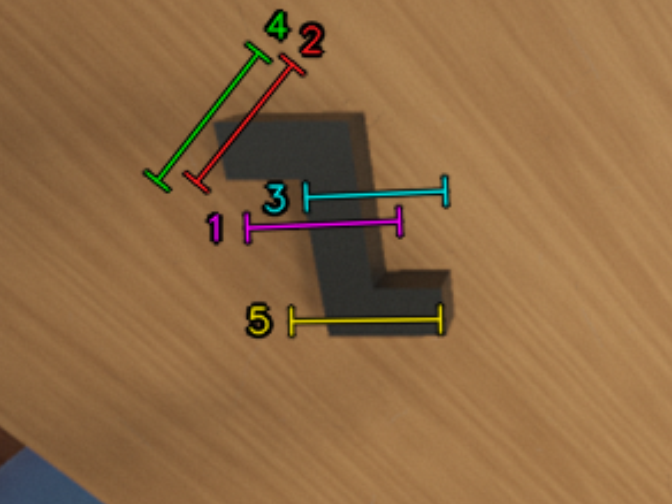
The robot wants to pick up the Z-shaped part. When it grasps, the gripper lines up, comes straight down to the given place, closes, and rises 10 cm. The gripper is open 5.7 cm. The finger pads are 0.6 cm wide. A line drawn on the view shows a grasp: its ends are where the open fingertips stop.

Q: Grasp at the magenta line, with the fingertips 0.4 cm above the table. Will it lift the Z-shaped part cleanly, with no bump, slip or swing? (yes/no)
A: yes
